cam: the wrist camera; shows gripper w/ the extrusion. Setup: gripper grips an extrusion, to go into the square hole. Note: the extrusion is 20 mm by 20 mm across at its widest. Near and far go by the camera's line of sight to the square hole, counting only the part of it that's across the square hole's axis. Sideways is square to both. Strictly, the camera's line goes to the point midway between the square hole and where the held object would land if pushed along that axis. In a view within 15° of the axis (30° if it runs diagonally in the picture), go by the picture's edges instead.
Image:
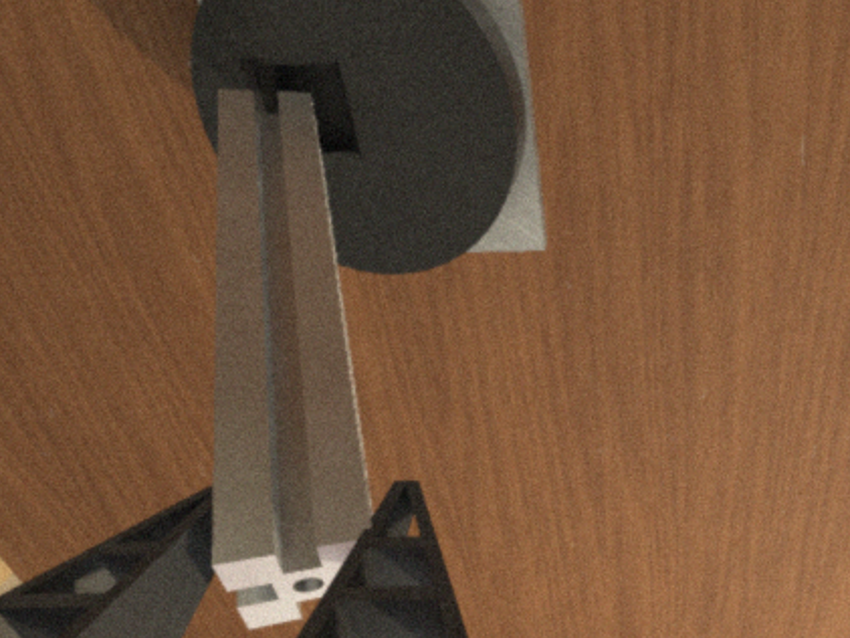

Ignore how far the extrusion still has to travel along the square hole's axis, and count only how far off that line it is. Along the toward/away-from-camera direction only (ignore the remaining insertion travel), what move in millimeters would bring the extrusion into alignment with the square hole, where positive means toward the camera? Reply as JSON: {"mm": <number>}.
{"mm": 2.8}
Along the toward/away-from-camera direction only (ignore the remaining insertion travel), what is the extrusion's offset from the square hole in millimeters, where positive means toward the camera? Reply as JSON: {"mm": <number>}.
{"mm": -2.8}
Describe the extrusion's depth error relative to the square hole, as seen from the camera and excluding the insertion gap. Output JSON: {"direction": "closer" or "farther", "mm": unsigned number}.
{"direction": "farther", "mm": 2.8}
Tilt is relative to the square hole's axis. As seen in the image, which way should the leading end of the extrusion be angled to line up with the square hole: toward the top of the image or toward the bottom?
bottom
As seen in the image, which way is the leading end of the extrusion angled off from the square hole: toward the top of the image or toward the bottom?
top
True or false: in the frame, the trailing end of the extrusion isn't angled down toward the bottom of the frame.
False
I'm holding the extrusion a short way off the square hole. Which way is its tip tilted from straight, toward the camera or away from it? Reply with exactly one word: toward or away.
away
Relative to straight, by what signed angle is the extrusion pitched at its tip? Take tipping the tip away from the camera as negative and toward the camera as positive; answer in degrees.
-12°
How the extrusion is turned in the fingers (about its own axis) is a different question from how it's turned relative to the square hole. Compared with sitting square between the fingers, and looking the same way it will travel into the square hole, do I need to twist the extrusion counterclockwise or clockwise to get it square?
counterclockwise
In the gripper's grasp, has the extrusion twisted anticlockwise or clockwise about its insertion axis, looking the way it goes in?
Clockwise
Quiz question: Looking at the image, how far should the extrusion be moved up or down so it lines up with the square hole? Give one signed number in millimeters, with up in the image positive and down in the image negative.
+1.1 mm
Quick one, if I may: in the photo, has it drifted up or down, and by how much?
Down, 1.1 mm
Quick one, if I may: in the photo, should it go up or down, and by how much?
Up, 1.1 mm
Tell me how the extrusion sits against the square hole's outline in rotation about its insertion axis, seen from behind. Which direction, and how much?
Clockwise, 10 degrees
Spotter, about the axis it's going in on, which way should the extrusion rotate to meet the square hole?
Counterclockwise
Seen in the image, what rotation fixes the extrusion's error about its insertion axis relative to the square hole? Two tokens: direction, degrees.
anticlockwise 10
